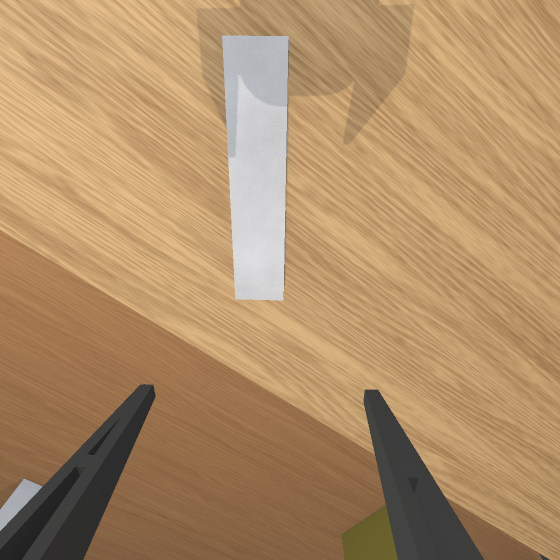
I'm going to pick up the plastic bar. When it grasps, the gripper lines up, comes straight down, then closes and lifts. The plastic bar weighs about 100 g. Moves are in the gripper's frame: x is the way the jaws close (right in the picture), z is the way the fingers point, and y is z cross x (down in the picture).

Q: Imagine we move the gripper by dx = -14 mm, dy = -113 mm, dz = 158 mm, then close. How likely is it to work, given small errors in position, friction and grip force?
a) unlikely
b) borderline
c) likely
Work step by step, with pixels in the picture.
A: Open fingertips: (200, 58) and (308, 56)
Their height above the table: 10 mm
Way in: clear.
The fingers overlap it by 7 mm from their tips.
Width at the pads: 37 mm
Once gripped, the pads press on it head-on.
Weight: about 100 g
Center of mass: (258, 186), 76 mm horizontally from the middle of where it's gripped
The pads can hold that.
Answer: c

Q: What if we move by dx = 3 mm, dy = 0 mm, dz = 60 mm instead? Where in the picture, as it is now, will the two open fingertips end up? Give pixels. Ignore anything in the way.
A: (209, 299) and (345, 301)

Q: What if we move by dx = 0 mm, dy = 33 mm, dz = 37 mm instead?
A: (197, 388) and (340, 391)

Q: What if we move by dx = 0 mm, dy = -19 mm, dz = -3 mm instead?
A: (139, 345) and (373, 349)

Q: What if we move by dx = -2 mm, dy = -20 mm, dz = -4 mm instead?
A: (130, 342) and (367, 347)

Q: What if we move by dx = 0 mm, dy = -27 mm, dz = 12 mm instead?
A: (155, 297) and (365, 300)

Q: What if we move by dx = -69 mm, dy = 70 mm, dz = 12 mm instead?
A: (36, 490) and (182, 495)

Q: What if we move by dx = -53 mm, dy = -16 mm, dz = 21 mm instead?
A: (21, 310) and (202, 313)
